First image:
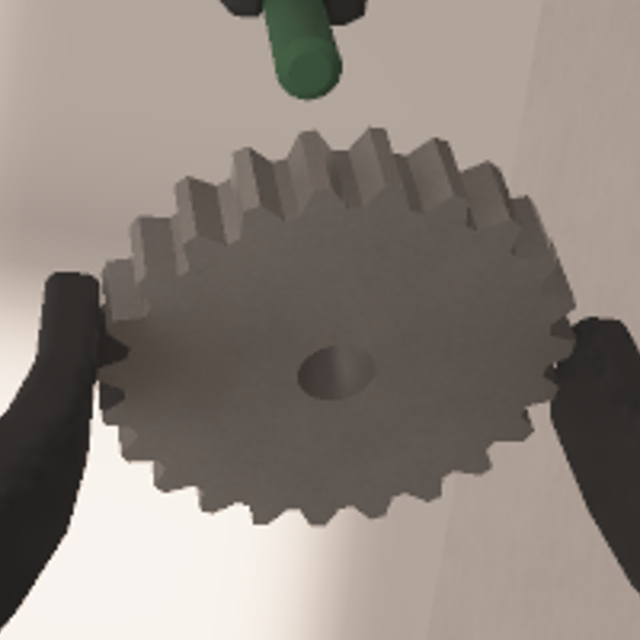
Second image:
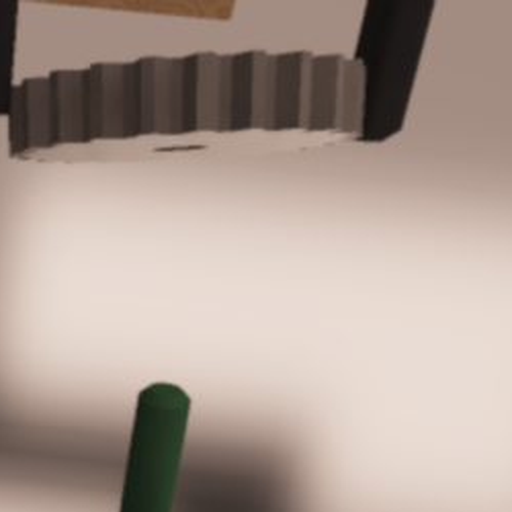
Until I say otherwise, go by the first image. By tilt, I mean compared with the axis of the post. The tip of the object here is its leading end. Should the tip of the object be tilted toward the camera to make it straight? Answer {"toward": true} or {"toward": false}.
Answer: {"toward": false}

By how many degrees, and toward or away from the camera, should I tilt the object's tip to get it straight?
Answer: 17 degrees, away from the camera.

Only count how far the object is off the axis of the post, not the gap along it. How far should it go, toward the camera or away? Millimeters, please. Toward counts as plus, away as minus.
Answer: +15 mm

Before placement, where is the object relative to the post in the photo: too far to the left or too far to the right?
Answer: It's too far to the left.

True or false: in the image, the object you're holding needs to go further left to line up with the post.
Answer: False

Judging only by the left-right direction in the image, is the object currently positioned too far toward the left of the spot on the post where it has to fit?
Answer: Yes
